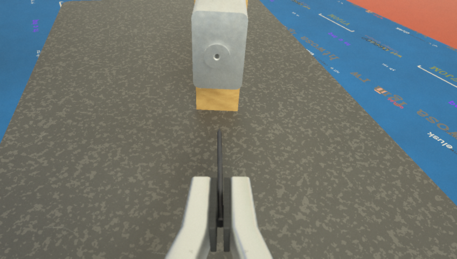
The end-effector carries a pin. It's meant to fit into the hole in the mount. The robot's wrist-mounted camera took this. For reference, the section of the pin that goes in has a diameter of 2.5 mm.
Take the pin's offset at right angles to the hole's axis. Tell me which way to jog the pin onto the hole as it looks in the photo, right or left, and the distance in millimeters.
Left, 3.2 millimeters

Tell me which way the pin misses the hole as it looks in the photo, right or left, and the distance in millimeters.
Right, 3.2 millimeters

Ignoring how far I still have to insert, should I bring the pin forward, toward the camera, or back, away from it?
I should bring it forward.

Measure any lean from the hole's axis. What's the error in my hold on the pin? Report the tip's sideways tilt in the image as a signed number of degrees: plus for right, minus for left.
-2°

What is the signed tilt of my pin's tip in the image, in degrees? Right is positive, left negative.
-2°

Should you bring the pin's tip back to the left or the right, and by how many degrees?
The right, 2°
